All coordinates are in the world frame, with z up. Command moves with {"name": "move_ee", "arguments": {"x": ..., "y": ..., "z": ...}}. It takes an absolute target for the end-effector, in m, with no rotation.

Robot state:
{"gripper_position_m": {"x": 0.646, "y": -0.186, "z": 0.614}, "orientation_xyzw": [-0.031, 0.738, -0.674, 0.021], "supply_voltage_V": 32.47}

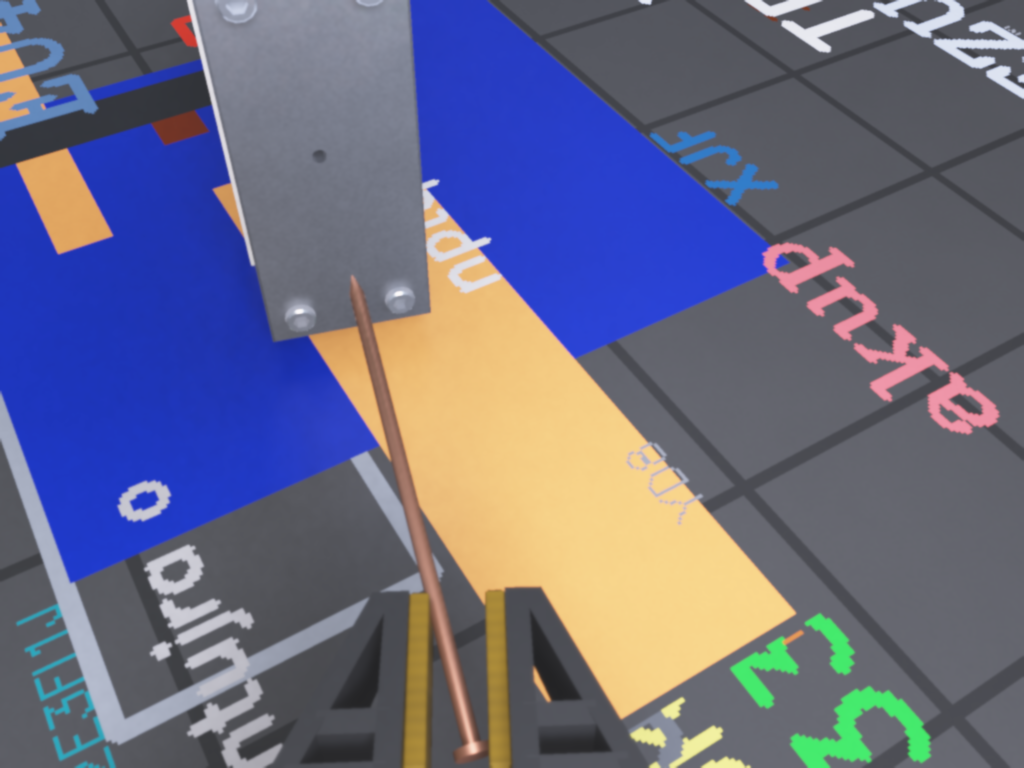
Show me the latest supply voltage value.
32.47 V
